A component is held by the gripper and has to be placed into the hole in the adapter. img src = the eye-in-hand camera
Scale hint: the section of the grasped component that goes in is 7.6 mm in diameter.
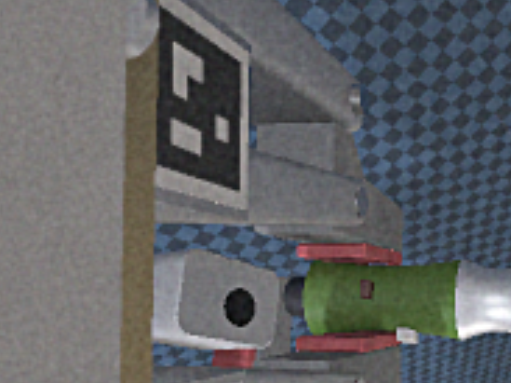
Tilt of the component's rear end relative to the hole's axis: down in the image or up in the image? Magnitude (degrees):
Down, 4 degrees
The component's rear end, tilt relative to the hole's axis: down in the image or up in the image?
Down
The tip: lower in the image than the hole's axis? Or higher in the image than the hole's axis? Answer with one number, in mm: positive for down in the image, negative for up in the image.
-1
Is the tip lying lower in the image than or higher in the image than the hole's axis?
Higher
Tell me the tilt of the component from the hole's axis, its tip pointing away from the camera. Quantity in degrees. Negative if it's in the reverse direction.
-20
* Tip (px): (292, 296)
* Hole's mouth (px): (240, 307)
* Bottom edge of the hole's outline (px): (241, 326)
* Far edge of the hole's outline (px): (255, 306)
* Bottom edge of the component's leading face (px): (292, 316)
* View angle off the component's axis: 65 degrees
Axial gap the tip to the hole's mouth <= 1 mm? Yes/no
No
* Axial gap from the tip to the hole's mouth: 14 mm
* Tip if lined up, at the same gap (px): (289, 304)
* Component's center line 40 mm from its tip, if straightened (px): (470, 284)
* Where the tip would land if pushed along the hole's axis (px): (243, 300)
